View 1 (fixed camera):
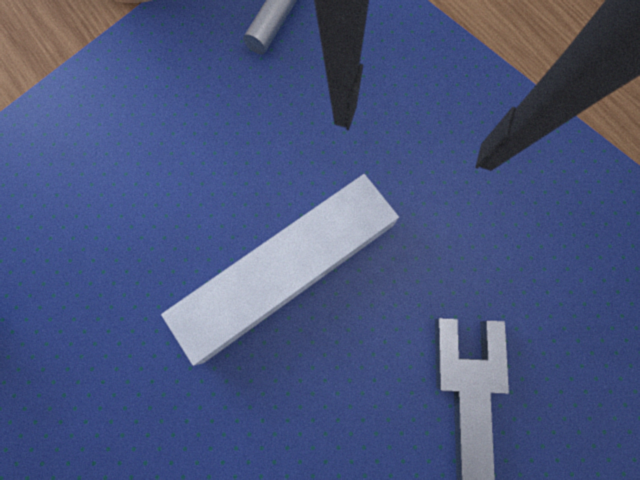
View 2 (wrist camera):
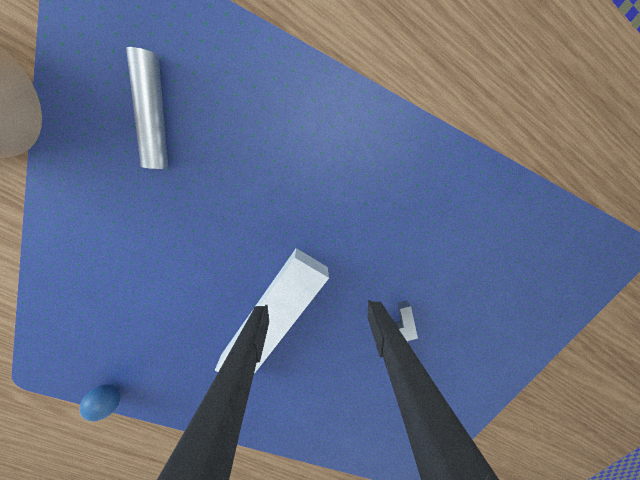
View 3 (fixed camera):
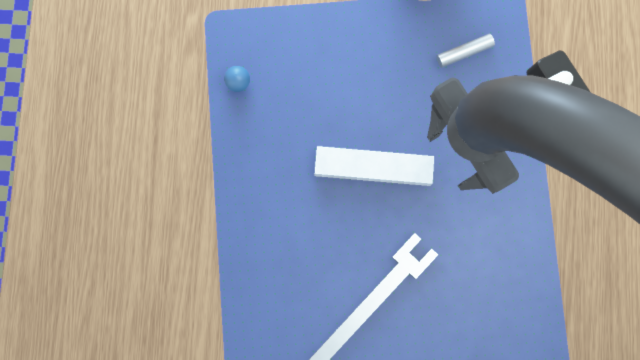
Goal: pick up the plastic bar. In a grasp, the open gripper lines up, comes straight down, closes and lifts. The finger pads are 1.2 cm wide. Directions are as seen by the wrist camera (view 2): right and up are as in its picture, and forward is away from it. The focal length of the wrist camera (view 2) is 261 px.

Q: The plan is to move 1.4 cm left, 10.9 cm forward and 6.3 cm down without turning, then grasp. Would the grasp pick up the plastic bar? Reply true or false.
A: false

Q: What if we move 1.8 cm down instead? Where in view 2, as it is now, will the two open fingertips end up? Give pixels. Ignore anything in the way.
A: [268, 343] and [367, 339]

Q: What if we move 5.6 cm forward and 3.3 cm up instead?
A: [282, 252] and [354, 249]

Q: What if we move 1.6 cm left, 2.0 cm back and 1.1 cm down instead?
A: [229, 346] and [343, 341]

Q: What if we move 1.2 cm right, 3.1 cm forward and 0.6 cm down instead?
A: [293, 308] and [375, 305]
